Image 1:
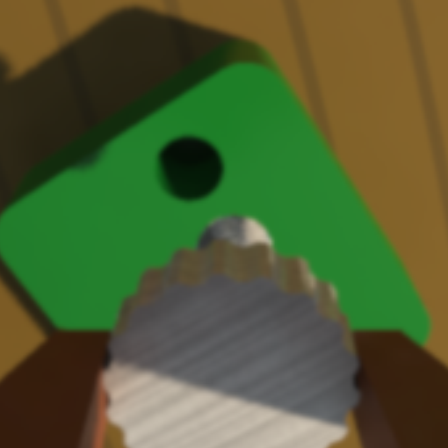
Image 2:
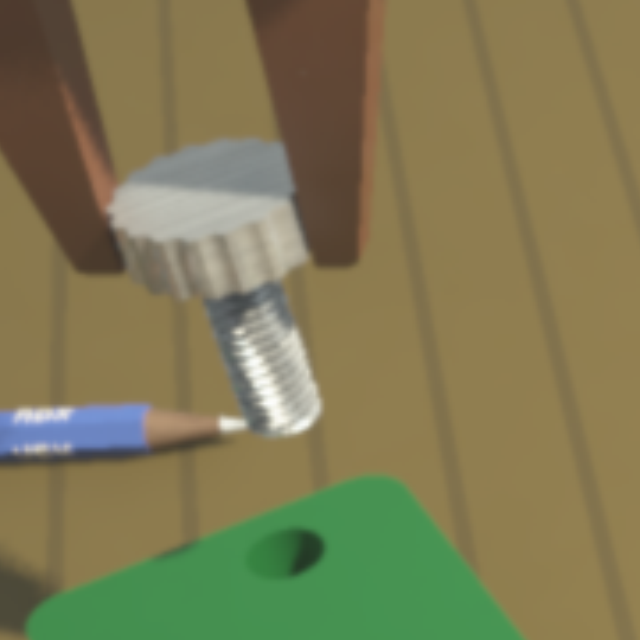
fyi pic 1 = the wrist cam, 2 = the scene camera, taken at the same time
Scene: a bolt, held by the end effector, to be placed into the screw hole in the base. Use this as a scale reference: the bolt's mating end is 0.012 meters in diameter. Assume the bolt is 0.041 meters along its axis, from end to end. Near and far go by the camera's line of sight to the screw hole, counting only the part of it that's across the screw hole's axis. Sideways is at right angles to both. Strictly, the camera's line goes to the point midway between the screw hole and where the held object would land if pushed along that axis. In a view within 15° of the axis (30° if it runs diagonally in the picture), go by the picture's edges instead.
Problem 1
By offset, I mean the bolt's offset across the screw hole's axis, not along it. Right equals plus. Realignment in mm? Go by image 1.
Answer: -7.3 mm
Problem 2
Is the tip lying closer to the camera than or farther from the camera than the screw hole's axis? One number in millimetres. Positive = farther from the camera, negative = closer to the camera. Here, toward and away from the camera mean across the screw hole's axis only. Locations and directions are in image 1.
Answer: 3.0
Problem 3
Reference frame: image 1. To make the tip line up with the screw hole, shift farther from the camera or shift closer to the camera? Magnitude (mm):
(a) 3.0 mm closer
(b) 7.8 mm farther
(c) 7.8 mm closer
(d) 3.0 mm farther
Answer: a
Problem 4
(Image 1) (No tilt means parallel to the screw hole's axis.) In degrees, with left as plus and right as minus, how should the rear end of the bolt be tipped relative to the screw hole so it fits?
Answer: -2°
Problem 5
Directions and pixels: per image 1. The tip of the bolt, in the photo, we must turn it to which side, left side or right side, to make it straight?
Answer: left
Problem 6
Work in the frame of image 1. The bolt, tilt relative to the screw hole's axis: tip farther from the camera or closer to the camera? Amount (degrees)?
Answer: 1° farther
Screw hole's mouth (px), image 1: [189, 168]
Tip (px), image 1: [234, 249]
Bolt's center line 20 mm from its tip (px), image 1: [232, 307]
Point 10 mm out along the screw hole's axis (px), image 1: [188, 187]
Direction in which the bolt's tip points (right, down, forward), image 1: [0.04, -0.25, 0.97]
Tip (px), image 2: [283, 416]
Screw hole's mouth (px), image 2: [285, 553]
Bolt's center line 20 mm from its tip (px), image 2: [247, 309]
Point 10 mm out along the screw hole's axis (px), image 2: [271, 506]
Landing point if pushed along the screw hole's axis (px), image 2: [326, 563]
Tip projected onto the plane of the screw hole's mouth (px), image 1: [228, 183]
